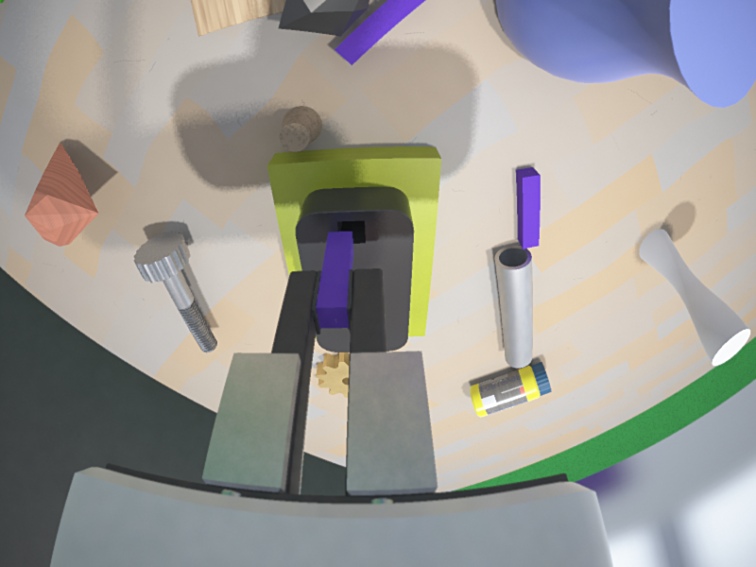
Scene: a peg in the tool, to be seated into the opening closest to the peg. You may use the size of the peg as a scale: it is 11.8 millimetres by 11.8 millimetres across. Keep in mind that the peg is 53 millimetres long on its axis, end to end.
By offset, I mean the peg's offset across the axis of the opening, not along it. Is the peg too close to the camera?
No.
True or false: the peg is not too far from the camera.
False
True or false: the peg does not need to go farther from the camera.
True
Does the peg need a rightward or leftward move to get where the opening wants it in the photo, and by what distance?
Rightward, 5 mm
